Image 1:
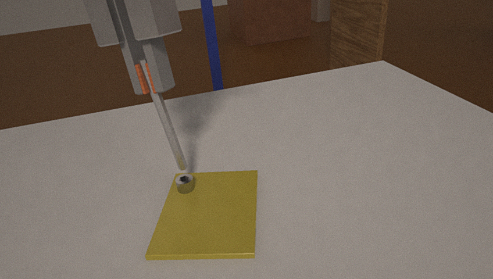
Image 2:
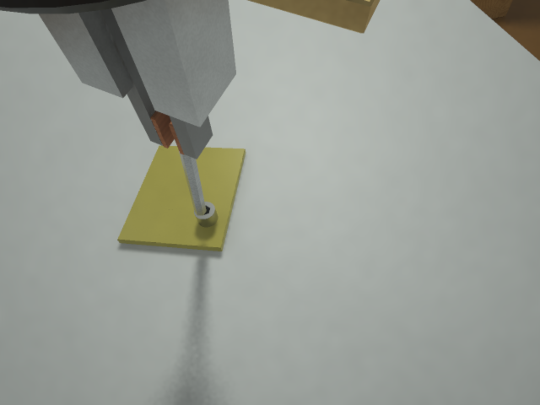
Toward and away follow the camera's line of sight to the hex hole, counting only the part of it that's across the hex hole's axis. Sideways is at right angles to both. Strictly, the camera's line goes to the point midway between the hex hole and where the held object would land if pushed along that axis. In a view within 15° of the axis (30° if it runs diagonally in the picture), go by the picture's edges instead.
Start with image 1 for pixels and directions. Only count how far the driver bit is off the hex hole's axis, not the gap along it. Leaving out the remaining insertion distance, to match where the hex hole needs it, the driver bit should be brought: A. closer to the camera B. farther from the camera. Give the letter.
A
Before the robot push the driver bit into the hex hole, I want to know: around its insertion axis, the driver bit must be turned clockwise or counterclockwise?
Counterclockwise
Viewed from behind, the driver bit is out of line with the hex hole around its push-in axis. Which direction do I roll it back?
Counterclockwise
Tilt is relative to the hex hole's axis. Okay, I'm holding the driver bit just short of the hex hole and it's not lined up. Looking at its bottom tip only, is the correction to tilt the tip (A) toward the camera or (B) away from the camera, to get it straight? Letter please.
B
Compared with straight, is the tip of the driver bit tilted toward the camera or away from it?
The tip is tilted 5° toward the camera.
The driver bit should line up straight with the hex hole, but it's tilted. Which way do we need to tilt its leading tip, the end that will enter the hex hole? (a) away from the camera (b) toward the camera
a
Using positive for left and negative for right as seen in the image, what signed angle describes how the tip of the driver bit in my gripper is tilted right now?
-7°
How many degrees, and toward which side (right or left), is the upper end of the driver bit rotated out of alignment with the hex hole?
7° to the left
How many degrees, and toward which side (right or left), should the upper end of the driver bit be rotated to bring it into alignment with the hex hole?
7° to the right
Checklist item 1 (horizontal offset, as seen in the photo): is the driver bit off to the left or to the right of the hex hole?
Right
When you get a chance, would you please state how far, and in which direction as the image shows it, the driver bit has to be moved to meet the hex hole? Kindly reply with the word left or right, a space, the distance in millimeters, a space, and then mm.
left 1.3 mm
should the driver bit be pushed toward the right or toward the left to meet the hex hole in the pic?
toward the left
